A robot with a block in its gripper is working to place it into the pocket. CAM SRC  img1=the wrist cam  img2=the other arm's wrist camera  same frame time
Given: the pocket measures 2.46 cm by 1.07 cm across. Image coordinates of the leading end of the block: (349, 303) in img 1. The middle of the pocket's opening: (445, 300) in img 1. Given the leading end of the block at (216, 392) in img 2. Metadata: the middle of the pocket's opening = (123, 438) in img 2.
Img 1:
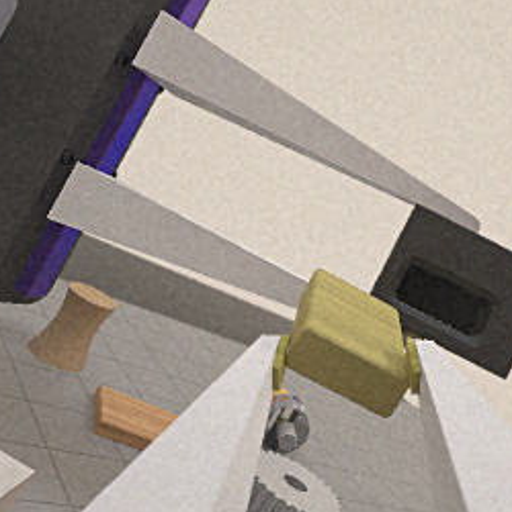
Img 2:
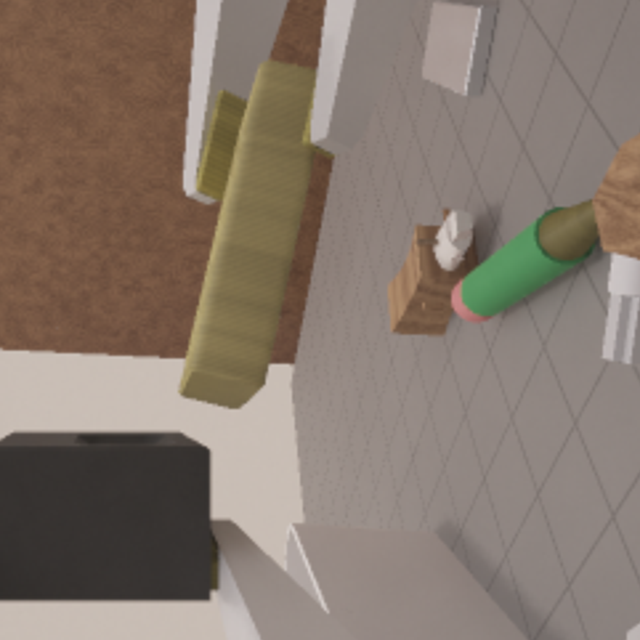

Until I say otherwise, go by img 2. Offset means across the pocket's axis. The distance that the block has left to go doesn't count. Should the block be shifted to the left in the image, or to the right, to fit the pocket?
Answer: It should be shifted to the left.
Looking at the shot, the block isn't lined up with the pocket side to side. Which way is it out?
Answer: Right
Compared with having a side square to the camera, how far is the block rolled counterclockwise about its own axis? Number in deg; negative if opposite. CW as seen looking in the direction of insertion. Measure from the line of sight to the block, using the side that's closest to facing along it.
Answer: 4
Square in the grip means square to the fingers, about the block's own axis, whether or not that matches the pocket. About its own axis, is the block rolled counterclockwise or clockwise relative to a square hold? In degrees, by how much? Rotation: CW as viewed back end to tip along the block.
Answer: Clockwise, 28°
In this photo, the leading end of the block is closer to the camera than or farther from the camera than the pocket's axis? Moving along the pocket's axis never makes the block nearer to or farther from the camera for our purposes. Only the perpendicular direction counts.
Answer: Closer
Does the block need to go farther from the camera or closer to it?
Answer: Farther from the camera, by 20.4 mm.
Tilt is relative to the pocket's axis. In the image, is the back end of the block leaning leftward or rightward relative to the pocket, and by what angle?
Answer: Rightward, 13°
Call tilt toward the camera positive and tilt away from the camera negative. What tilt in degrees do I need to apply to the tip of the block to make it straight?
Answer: -9°
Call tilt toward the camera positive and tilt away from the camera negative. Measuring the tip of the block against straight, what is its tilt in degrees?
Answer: +9°
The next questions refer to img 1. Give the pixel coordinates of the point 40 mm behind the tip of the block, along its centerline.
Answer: (347, 371)
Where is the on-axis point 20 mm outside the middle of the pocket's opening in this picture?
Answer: (455, 304)
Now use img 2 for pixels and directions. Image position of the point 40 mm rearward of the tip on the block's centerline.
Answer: (280, 112)
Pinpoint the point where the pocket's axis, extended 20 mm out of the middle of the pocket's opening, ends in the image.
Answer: (123, 309)
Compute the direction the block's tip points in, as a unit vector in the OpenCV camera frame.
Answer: [-0.24, 0.96, -0.17]
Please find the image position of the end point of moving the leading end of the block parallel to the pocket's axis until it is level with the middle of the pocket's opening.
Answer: (217, 448)
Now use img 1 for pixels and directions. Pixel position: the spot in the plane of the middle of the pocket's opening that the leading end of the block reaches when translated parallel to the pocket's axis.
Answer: (350, 302)
